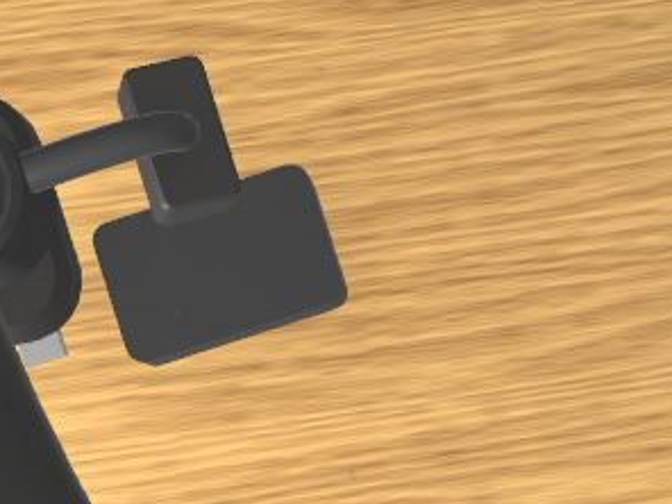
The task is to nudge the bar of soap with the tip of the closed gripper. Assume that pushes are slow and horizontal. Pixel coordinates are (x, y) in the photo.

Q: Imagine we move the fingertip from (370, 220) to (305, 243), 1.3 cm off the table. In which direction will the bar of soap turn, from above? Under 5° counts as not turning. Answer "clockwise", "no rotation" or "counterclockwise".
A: no rotation
